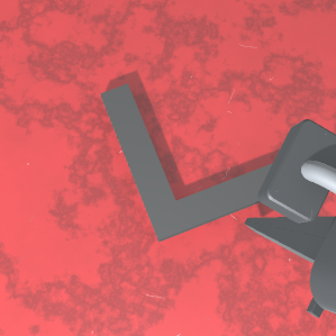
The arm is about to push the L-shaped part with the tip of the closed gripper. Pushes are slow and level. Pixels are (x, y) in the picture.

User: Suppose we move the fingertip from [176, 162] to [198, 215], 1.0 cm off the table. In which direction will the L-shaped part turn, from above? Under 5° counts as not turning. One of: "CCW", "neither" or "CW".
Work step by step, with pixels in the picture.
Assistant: In the picture, it goes mostly down.
The center of mass is at [183, 175].
The push's line passes through the center of mass.
Pushing down, through the center of mass, slides it with almost no turn.
Answer: neither
